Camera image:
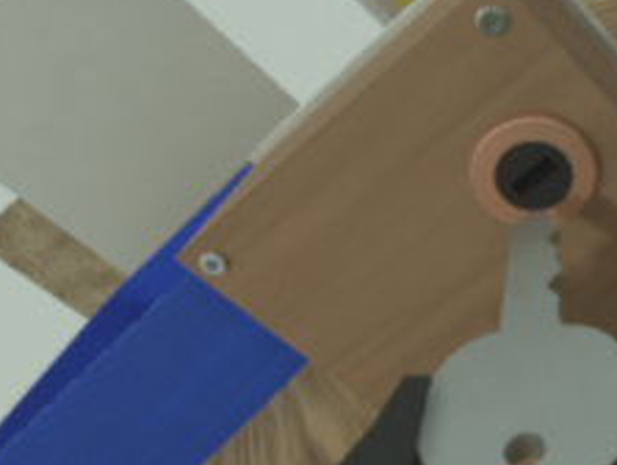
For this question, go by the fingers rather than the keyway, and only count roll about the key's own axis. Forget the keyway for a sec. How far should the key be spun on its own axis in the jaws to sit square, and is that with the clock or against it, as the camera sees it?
10 degrees with the clock

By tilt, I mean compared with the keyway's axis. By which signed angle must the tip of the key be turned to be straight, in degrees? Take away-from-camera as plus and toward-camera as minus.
-2°

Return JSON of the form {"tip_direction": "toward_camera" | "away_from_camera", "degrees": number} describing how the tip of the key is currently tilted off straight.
{"tip_direction": "away_from_camera", "degrees": 2}

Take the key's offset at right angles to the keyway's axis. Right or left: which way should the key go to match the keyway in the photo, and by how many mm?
Left, 1.0 mm

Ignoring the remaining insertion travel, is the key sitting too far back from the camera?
Yes.

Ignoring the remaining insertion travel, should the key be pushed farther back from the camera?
No.

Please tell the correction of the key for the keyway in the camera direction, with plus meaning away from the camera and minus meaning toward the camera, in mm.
-1.1 mm

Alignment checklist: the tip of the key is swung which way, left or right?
right

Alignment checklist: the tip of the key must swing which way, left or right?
left

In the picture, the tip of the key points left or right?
right

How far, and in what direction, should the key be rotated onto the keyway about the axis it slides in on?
31 degrees counterclockwise

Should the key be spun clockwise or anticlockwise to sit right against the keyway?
anticlockwise
